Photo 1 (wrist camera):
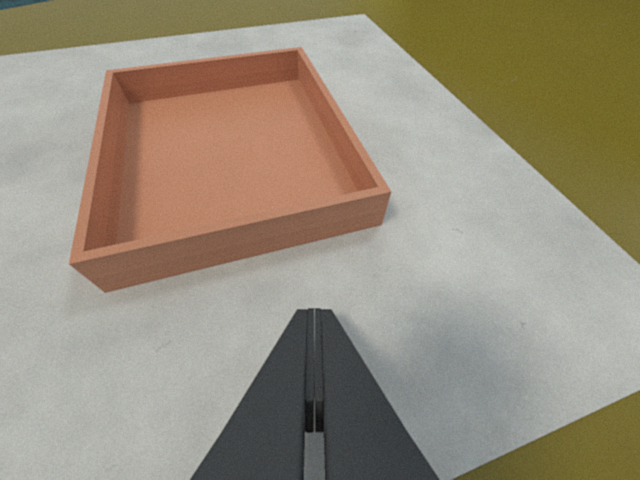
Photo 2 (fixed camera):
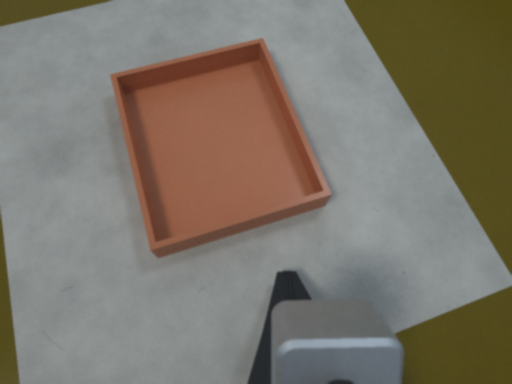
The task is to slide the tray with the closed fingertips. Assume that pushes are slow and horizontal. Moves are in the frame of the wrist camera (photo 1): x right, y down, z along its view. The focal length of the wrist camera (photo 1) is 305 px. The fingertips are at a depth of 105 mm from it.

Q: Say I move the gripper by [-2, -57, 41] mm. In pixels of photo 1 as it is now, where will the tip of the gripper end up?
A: [312, 179]

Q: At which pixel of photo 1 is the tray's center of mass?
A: [230, 146]

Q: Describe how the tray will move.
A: It slides, and turns counterclockwise by about 10° (seen from above).
